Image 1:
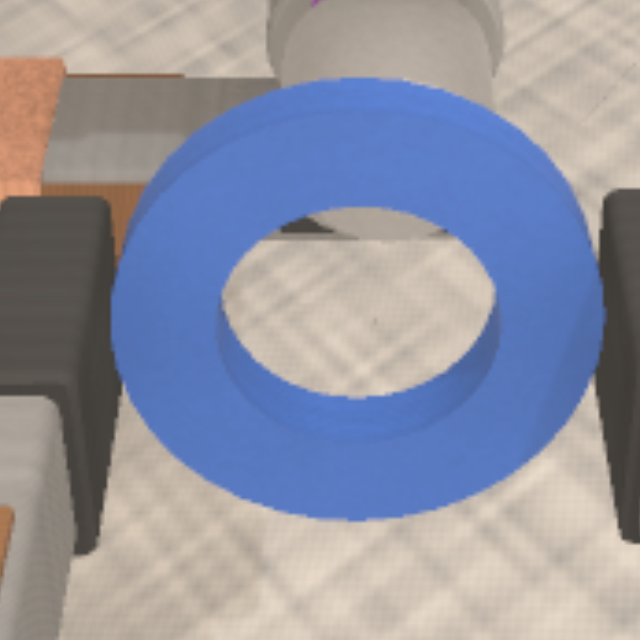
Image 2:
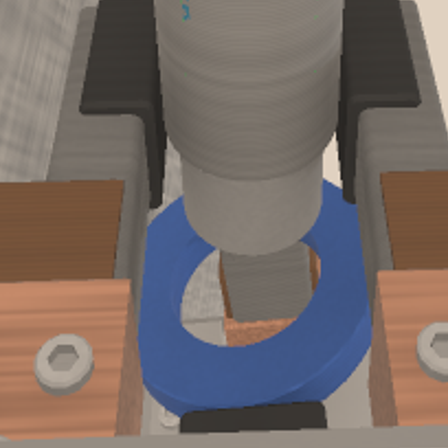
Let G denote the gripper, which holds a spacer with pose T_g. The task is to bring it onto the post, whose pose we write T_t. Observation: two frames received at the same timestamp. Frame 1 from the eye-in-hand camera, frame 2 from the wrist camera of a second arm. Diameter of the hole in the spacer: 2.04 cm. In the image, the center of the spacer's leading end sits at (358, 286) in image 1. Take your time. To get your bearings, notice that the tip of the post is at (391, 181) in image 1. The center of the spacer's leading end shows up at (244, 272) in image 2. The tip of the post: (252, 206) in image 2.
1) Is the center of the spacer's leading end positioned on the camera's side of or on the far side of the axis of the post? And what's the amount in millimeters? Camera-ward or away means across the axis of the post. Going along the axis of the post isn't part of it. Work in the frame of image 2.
Camera's side, 3 mm
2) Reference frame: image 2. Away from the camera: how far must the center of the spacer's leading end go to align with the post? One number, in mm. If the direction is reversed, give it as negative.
3
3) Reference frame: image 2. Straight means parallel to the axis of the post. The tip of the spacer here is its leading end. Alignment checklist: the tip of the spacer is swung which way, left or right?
left
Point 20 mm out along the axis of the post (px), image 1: (399, 381)
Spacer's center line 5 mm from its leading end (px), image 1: (359, 326)
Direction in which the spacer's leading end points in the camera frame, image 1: [-0.05, -0.42, 0.91]
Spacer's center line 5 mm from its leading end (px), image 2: (253, 295)
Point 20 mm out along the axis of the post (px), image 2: (254, 301)
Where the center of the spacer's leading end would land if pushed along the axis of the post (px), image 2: (243, 224)
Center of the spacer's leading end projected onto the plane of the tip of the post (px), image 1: (357, 193)
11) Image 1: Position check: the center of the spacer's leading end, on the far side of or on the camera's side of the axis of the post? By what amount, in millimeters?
Far side, 1 mm
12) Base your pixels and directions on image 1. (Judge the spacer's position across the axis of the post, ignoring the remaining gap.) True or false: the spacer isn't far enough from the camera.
False
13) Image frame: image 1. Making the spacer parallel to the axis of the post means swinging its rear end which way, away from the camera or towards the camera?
Away
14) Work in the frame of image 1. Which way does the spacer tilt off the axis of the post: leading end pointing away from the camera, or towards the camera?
Away
